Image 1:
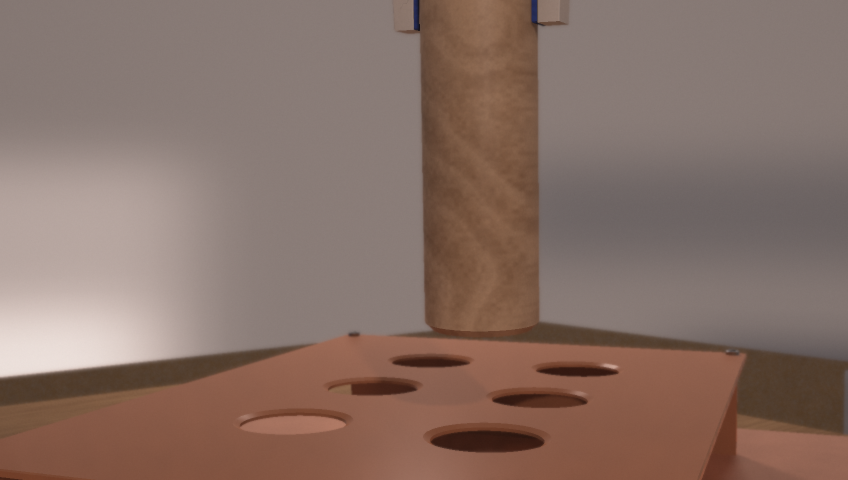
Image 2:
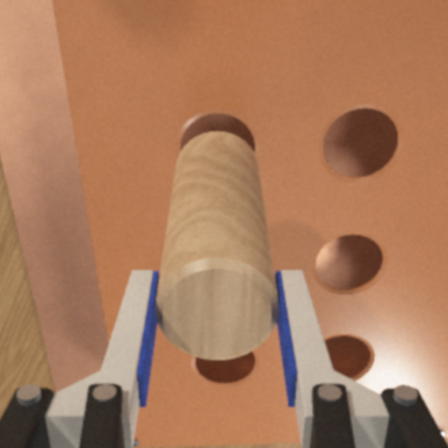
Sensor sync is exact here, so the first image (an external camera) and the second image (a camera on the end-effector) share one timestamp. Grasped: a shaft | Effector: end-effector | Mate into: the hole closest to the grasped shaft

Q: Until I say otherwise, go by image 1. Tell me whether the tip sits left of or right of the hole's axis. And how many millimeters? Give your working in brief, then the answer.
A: Tip at (481, 327), hole at (487, 436)
Gap along the axis ≈ 31.7 mm
Pushed straight in, it lands at (481, 441)
Its miss has a component of 5.3 px left
Scale that way ≈ 3.58 px/mm
Offset = 5.3 / 3.58 = 1.5 mm
Answer: 1.5 mm left

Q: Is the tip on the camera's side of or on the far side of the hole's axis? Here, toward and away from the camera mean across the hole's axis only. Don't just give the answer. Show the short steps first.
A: Image 1: tip at (481, 327), hole at (487, 436)
Image 2: tip at (217, 169), hole at (217, 150)
Let g be the gap along the axis, d the offset away from image 1's camera, and s the offset to the right in image 1
s ≈ -1.5 mm
In image 1 it looks 29.5 mm out along the axis: 0.97 g + 0.23 d = 29.5
In image 2 it looks 7.2 mm out along the axis: 0.4 g + 0.87 d + 0.28 s = 7.2
Solving: g = 31.8 mm, d = -5.9 mm
Answer: Camera's side

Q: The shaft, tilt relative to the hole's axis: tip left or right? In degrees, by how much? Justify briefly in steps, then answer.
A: Tip at (481, 327)
50 mm back along its center line: (479, 145)
If it were straight, that would be at (482, 145)
The difference has a component of 2.1 px left
At about 3.69 px/mm, that's 2.1 / 3.69 = 0.6 mm
Its back end leans asin(0.6 / 50) = 1° that way, so its tip points right
Answer: 1 degree right

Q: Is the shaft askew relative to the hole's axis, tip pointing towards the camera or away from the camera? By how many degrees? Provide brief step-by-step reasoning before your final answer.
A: If it were straight, the shaft would be seen about 83° from end-on
It's seen about 79° from end-on
Its back end leans 83 - 79 = 4° towards the camera, so its tip points away from the camera
Answer: 4 degrees away
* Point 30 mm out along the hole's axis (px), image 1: (487, 331)
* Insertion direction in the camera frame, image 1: [0.00, 1.00, 0.05]
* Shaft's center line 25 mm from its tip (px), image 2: (217, 196)
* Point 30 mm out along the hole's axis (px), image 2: (218, 181)
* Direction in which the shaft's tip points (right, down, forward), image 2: [0.00, -0.50, 0.87]
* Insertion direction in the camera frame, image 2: [-0.01, -0.55, 0.84]
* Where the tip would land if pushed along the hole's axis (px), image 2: (216, 136)
